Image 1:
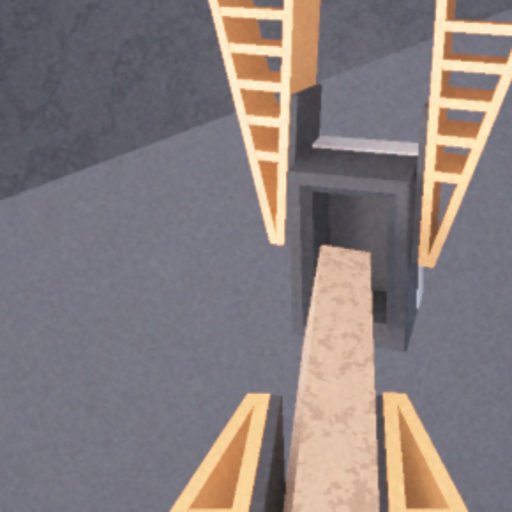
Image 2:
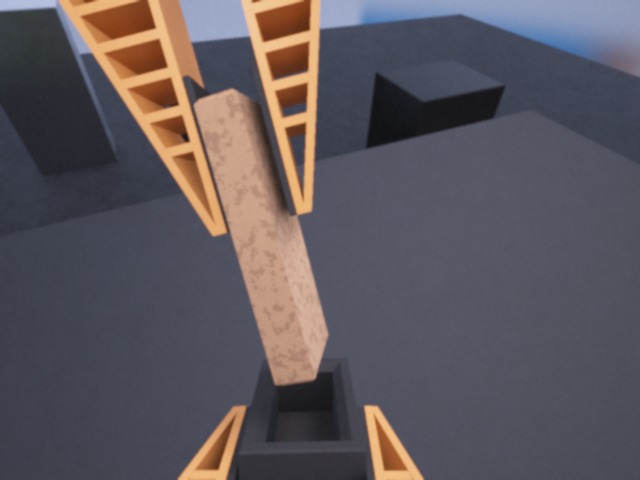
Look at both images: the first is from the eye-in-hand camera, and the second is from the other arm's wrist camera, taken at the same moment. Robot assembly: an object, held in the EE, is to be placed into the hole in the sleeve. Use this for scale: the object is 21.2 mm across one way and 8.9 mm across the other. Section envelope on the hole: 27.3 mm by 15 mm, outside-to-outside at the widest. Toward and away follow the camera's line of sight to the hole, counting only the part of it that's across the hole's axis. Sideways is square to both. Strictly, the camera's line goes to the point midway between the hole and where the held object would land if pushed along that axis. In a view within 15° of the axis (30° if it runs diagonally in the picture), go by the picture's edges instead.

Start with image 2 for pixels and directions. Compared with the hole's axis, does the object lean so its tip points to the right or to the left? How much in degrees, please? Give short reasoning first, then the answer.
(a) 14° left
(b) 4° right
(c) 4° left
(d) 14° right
Tip at [305, 360]
50 mm back along its center line: [248, 153]
If it were straight, that would be at [302, 146]
The difference has a component of 54.1 px to the left
At about 4.59 px/mm, that's 54.1 / 4.59 = 11.8 mm
Its back end leans asin(11.8 / 50) = 14° that way, so its tip points to the right
Answer: d
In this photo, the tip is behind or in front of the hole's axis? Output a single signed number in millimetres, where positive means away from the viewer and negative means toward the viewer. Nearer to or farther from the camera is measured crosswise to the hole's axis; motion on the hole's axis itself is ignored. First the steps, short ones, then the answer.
Image 2: tip at [305, 360], hole at [304, 394]
Image 1: tip at [336, 296], hole at [347, 263]
Let g be the gap along the axis, d the offset away from image 2's camera, and s the offset to the right in image 2
s ≈ 0.4 mm
In image 2 it looks 7.5 mm out along the axis: 0.85 g + 0.53 d = 7.5
In image 1 it looks 0.9 mm across the axis (right is positive): 0.44 d - 0.9 s = 0.9
Solving: g = 7.0 mm, d = 2.9 mm
Answer: 2.9
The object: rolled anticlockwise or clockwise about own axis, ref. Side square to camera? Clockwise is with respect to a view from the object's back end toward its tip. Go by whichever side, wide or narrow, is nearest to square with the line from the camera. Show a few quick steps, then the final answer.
Across its tip, its midline runs from [291, 362] to [319, 358]
Square to the camera, that would run from [291, 365] to [319, 356]
So it's rolled about 18° clockwise
Answer: clockwise
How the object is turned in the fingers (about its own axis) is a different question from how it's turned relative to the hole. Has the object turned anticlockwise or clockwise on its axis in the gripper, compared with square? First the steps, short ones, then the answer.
Across its tip, its midline runs from [291, 362] to [319, 358]
Square in the fingers, that would run from [291, 364] to [319, 357]
So it's rolled about 10° clockwise
Answer: clockwise
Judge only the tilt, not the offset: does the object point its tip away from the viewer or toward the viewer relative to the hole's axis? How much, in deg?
toward, 1°
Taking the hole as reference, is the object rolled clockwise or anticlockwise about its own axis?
clockwise
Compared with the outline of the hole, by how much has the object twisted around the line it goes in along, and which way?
Clockwise, 10°.
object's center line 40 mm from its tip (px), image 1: [326, 475]
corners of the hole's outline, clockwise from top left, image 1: [309, 195], [385, 202], [384, 330], [311, 319]
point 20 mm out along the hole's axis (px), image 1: [317, 322]
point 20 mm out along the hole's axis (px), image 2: [302, 313]
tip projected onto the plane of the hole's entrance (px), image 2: [305, 387]
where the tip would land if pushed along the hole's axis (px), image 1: [345, 277]
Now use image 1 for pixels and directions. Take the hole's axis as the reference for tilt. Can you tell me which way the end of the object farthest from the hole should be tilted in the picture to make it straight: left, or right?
Left
